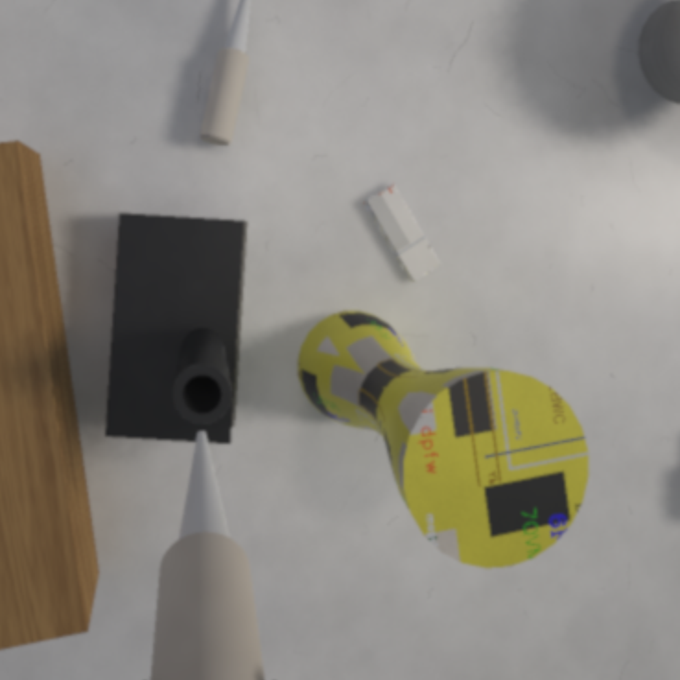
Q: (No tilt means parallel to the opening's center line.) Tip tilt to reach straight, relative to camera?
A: 10° away from the camera.

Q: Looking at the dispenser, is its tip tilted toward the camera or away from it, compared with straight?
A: toward
